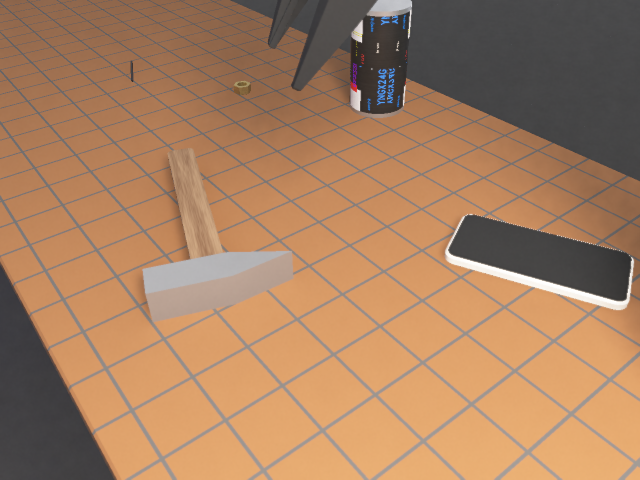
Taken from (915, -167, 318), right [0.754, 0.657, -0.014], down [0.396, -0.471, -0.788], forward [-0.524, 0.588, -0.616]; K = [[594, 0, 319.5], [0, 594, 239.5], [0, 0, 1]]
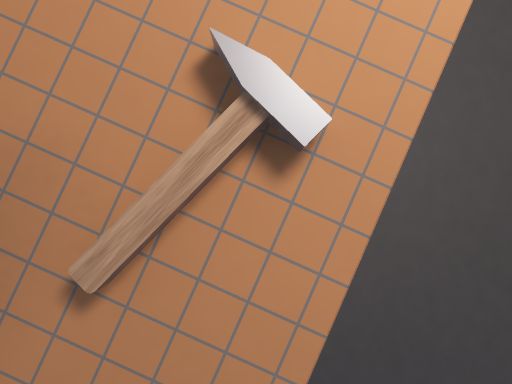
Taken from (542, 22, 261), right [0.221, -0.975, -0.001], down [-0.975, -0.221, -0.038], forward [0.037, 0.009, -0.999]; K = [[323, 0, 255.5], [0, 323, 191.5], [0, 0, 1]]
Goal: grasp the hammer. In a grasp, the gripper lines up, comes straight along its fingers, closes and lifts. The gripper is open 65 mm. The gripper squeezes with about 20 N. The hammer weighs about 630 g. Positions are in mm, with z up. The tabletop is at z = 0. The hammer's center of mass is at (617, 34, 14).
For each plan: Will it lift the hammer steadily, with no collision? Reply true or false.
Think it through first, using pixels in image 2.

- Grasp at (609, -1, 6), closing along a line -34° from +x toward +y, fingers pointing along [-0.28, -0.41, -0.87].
Open fingertips: (273, 156) and (332, 101)
Their height above the table: 6 mm
Way in: clear.
The fingers overlap it by 27 mm from their tips.
Width at the pads: 28 mm
Once gripped, the pads press on it head-on.
Weight: about 630 g
Center of mass: (262, 106)
The pads can hold that.
Answer: true
